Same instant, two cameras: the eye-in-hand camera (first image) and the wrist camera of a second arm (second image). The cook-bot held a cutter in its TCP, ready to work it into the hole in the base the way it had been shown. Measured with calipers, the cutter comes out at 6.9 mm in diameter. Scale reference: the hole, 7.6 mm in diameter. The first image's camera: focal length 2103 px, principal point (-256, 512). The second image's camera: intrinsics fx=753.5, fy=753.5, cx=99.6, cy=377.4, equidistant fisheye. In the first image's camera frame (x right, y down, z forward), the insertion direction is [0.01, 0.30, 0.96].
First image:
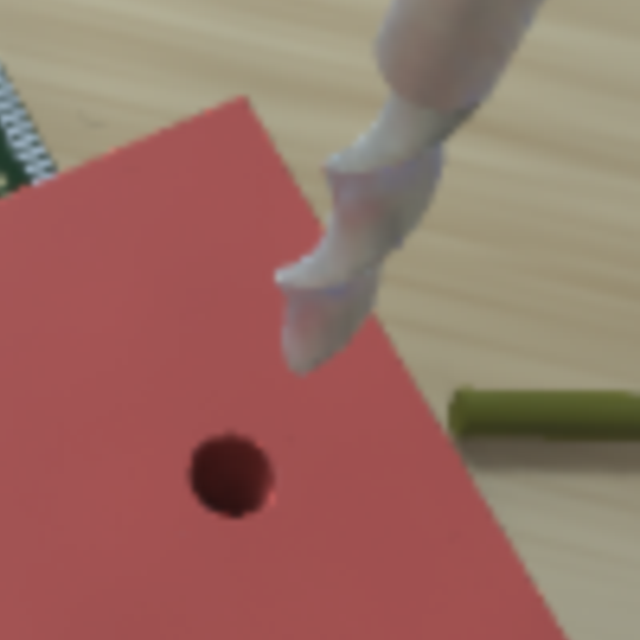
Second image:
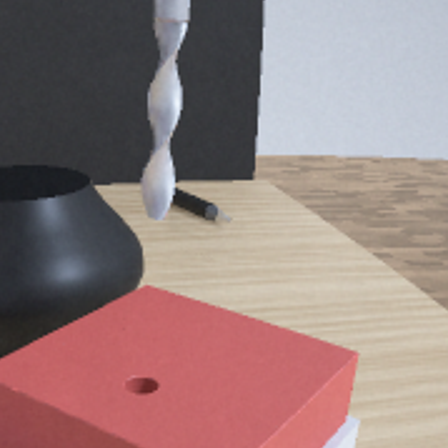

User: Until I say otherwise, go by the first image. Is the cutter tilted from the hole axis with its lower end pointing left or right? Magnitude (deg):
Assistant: 3.6° right
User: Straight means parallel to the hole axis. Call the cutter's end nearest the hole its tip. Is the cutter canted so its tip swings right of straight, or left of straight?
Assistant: Right
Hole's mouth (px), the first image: (232, 475)
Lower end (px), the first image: (304, 330)
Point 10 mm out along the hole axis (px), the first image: (257, 439)
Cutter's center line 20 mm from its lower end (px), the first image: (361, 213)
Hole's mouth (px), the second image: (141, 384)
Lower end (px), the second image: (155, 216)
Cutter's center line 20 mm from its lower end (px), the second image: (163, 120)
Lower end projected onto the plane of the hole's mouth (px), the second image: (149, 378)
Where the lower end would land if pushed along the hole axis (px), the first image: (200, 492)
